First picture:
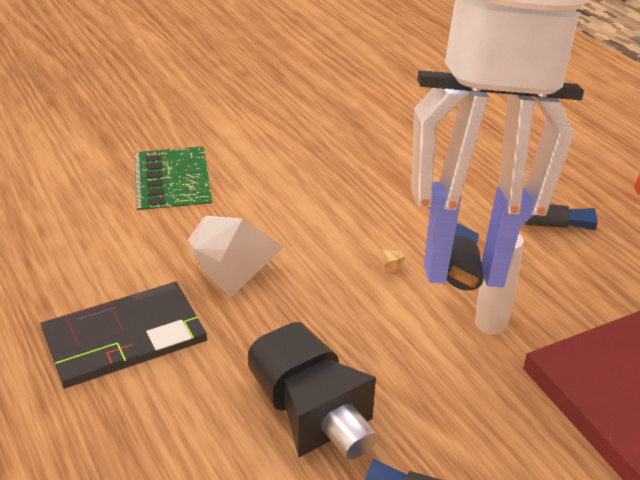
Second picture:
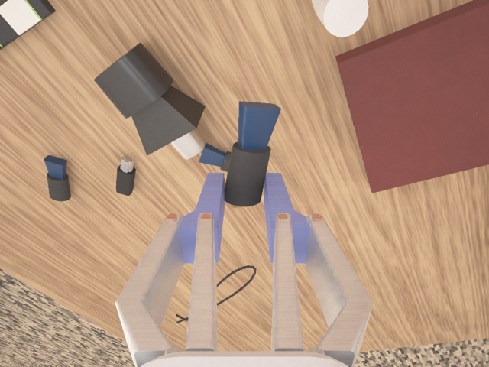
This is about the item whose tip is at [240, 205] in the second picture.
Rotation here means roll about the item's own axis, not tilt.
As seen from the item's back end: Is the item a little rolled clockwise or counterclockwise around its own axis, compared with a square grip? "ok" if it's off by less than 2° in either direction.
Counterclockwise
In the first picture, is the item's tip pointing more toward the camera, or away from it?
Toward
